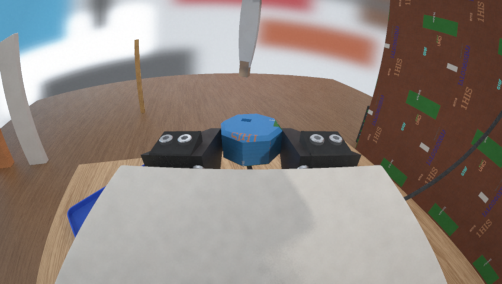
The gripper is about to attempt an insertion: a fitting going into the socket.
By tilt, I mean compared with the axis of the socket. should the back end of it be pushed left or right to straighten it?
left

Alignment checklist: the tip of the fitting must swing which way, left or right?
right

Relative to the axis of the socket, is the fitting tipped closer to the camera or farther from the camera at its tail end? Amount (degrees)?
8.9 deg closer

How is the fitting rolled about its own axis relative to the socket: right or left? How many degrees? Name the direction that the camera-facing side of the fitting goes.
Can't tell exactly from this view: somewhere between 41.0 deg left and 9.0 deg right. A closer look or another angle would help.

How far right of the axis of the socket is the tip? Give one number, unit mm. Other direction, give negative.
-1.2

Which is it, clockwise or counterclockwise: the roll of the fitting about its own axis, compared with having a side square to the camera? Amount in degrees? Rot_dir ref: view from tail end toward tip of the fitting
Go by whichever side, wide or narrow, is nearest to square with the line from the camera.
Hard to tell from this view: somewhere between 46.0 deg clockwise and 4.0 deg counterclockwise. A closer look or another angle would help.
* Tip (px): x=244, y=75
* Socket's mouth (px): x=246, y=120
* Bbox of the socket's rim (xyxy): [240, 118, 251, 122]
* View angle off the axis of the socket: 66.7 deg
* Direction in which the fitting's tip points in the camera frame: [-0.10, 0.78, 0.62]

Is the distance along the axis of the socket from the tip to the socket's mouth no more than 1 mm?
No
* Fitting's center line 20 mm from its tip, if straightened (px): x=244, y=38
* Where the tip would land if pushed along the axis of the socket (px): x=244, y=119
